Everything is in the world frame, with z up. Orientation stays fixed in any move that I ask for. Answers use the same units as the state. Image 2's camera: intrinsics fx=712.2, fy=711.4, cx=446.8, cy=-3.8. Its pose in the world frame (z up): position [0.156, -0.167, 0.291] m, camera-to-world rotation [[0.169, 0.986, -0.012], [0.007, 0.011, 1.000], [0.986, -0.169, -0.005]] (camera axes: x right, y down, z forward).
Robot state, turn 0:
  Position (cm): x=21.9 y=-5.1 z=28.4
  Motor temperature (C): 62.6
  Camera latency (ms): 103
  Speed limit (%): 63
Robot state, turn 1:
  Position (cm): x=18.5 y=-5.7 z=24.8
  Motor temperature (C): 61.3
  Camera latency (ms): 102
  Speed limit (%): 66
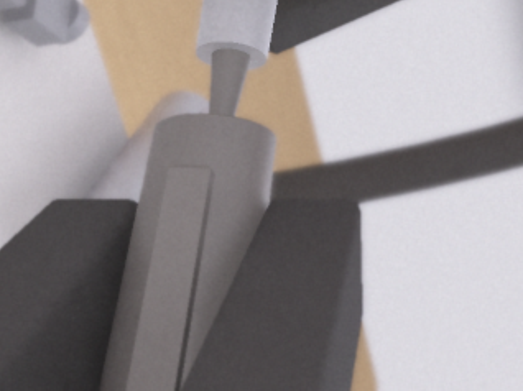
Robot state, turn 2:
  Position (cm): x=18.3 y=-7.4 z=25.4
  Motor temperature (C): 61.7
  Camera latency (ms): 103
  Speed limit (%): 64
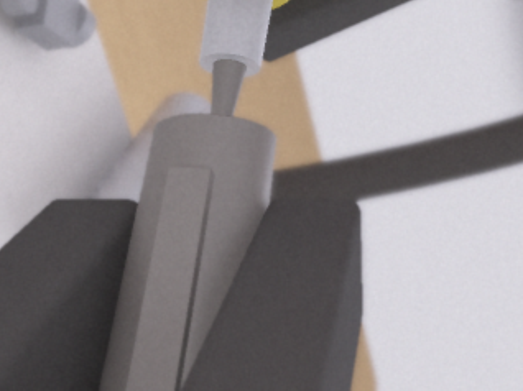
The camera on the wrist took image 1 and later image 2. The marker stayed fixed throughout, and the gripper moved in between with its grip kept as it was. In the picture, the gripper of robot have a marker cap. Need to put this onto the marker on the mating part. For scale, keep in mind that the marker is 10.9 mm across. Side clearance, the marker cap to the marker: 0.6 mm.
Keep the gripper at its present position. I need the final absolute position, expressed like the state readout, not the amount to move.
x=18.3 y=-7.4 z=25.4
